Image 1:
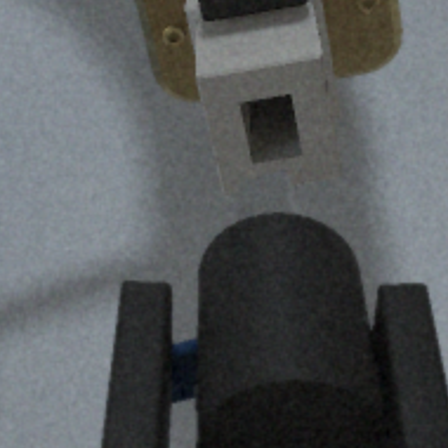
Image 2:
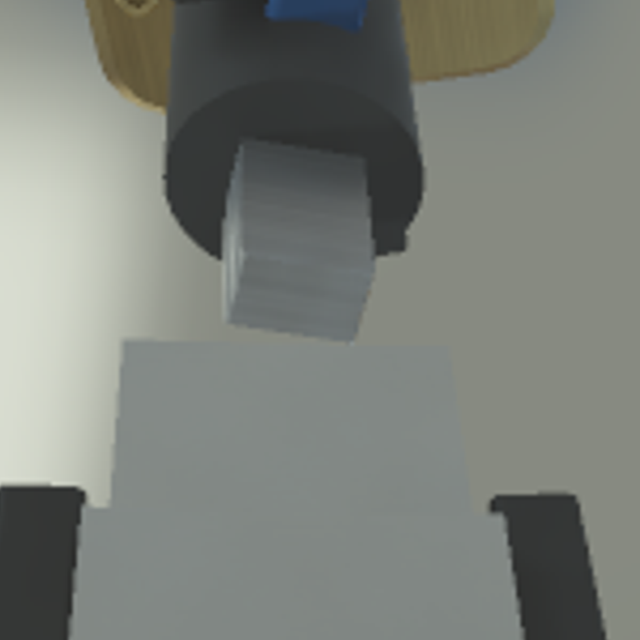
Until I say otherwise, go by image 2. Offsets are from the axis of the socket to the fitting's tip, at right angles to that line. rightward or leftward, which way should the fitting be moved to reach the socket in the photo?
leftward
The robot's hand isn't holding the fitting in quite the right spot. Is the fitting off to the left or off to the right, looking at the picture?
It's off to the right.
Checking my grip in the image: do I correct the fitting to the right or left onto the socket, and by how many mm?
Left, 1.7 mm
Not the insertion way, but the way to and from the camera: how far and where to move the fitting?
0.7 mm farther from the camera
